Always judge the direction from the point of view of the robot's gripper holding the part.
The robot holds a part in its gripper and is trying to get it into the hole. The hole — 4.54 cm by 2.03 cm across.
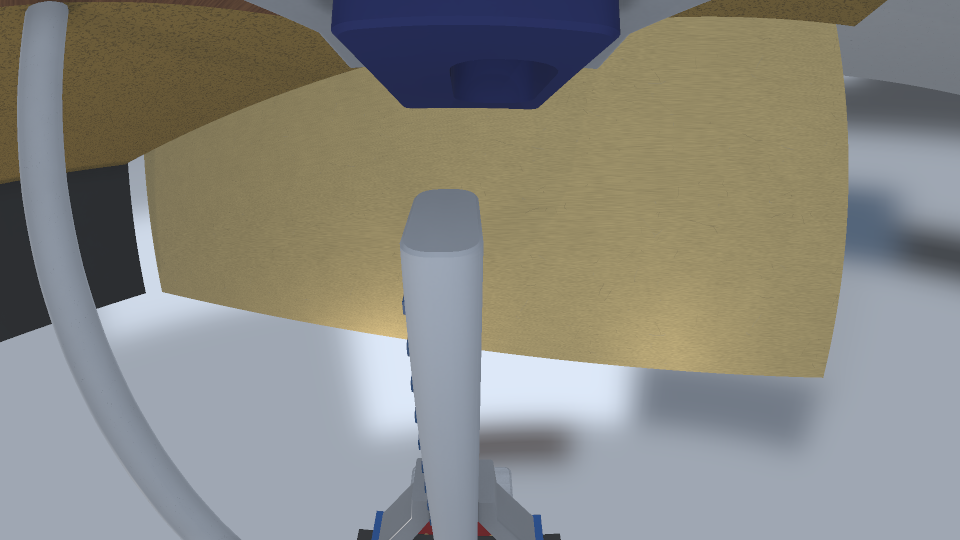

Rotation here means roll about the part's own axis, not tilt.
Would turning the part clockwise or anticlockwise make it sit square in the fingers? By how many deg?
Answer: 2 degrees anticlockwise
